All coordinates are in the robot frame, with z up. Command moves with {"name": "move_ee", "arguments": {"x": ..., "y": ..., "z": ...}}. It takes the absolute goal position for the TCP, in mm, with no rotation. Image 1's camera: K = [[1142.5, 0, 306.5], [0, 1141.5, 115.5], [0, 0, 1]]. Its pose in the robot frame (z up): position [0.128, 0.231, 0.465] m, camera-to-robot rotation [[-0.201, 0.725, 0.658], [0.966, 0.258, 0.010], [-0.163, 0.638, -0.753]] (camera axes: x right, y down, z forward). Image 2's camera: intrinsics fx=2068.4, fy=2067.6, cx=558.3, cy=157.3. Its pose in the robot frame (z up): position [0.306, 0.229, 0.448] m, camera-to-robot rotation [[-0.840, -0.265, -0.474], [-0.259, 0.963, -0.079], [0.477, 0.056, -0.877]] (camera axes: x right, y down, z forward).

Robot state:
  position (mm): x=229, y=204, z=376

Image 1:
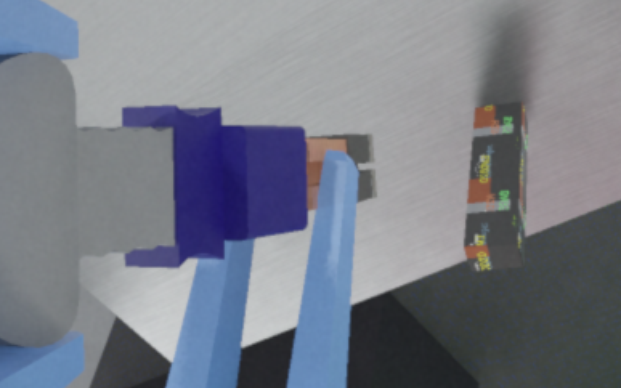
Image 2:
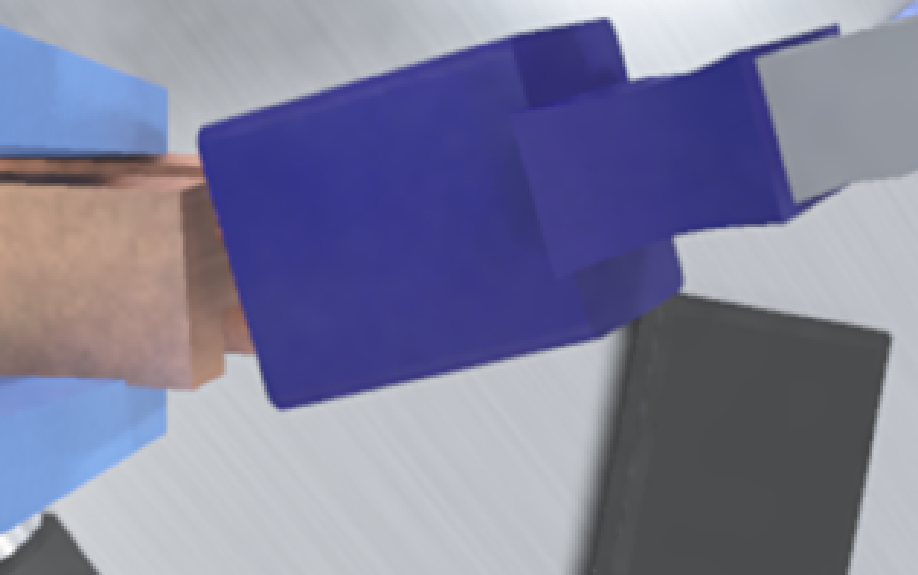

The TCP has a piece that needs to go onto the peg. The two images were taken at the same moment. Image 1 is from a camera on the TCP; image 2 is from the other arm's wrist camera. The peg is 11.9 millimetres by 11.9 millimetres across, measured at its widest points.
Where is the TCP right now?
x=229, y=204, z=376
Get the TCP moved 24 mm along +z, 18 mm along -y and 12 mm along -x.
{"name": "move_ee", "arguments": {"x": 217, "y": 186, "z": 400}}
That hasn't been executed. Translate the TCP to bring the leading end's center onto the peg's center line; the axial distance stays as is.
{"name": "move_ee", "arguments": {"x": 228, "y": 205, "z": 376}}
